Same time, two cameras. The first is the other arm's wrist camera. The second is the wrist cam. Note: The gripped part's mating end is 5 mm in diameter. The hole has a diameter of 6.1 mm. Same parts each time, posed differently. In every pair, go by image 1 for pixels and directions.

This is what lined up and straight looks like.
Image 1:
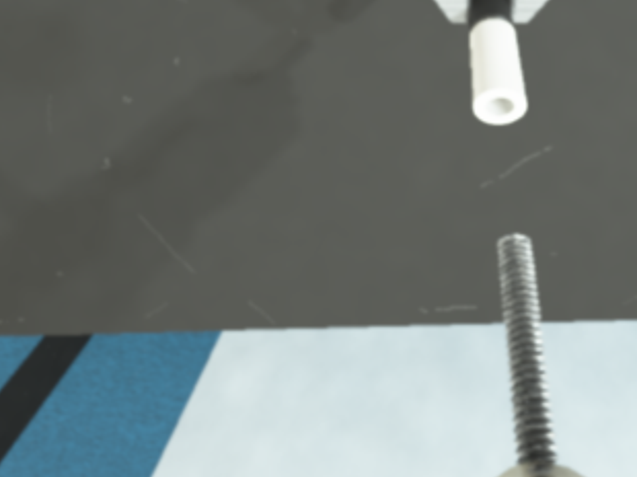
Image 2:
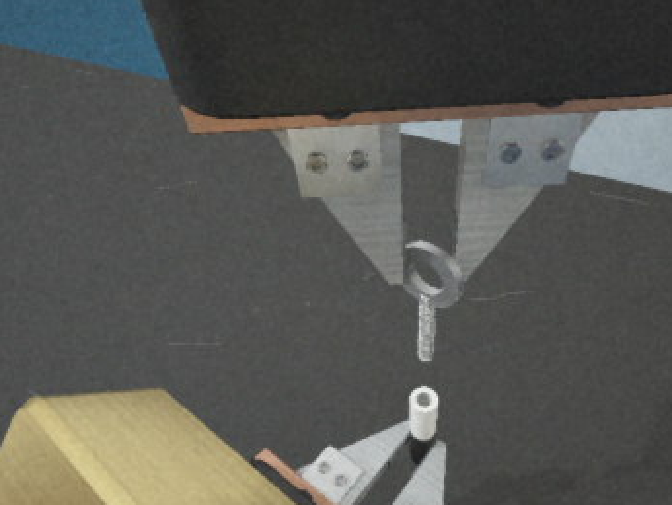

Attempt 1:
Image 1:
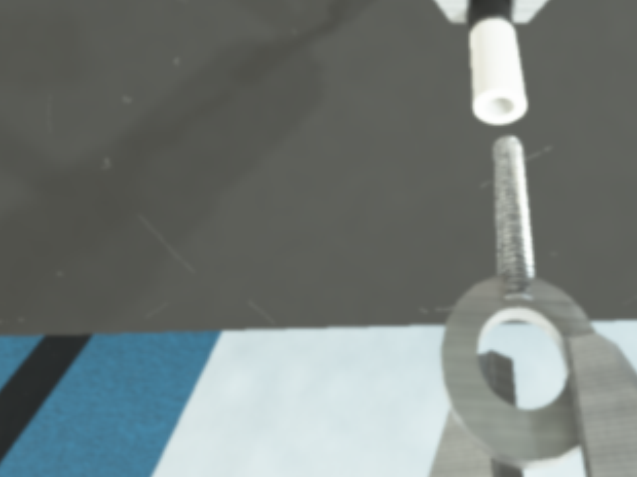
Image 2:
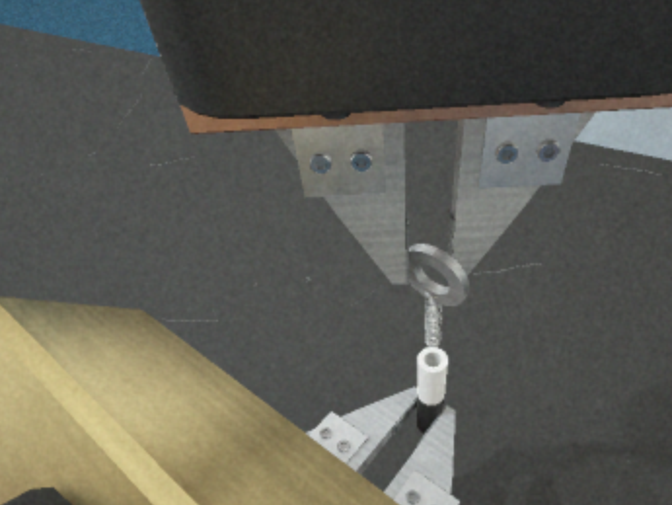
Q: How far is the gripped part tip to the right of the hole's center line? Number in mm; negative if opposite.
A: +1
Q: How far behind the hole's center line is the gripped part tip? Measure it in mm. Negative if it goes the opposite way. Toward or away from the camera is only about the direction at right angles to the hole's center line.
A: +1
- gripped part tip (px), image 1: (507, 145)
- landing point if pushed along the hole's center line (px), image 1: (503, 110)

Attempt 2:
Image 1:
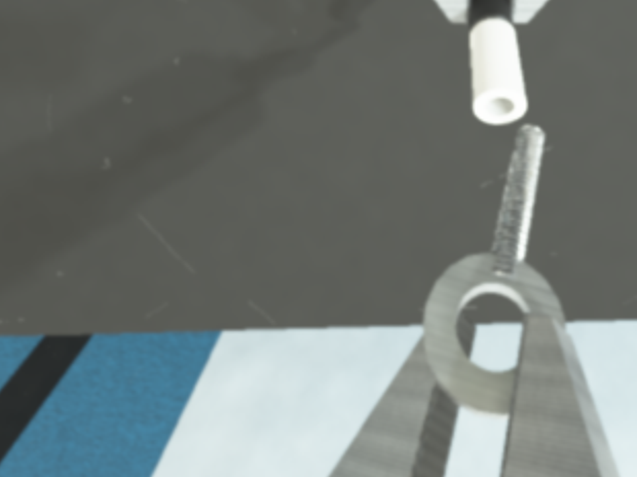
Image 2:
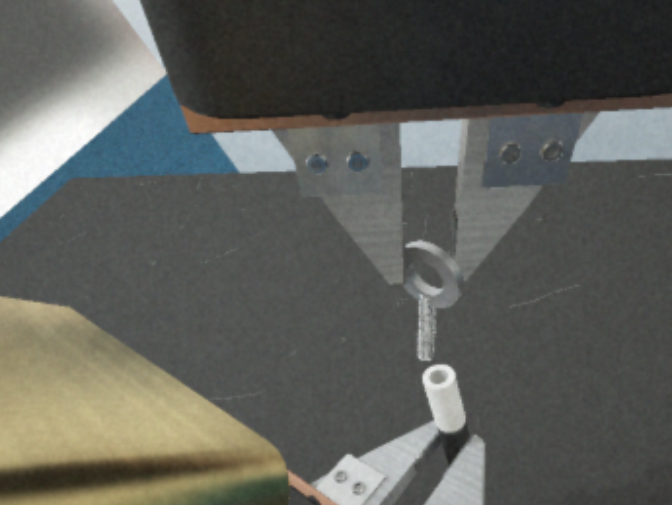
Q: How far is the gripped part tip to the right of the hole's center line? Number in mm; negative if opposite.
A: +5
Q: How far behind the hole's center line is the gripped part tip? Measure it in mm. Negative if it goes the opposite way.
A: +4
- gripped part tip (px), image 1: (531, 133)
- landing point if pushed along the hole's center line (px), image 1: (528, 117)

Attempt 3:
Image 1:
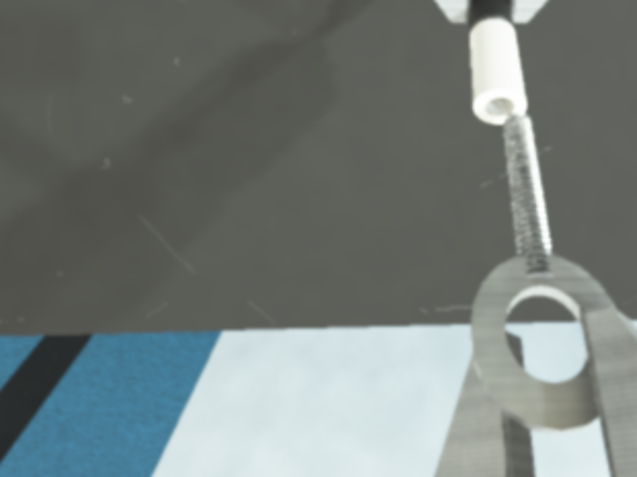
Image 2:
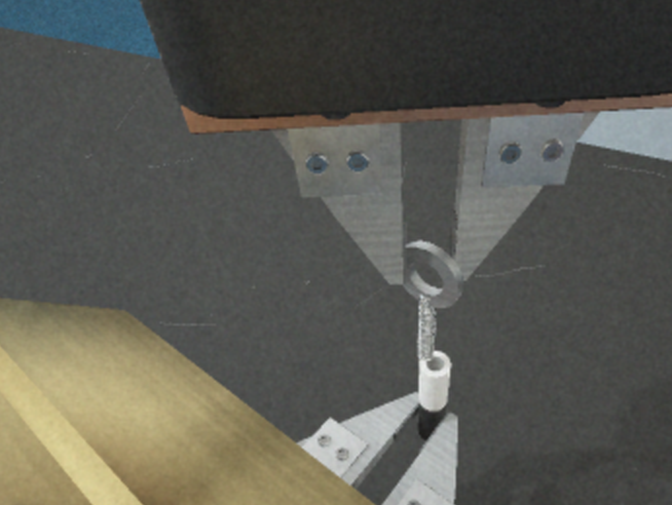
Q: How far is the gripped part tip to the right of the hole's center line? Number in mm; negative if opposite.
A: +3
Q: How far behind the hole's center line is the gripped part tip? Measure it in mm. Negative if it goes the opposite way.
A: -1
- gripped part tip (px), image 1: (516, 120)
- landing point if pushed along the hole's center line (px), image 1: (513, 101)
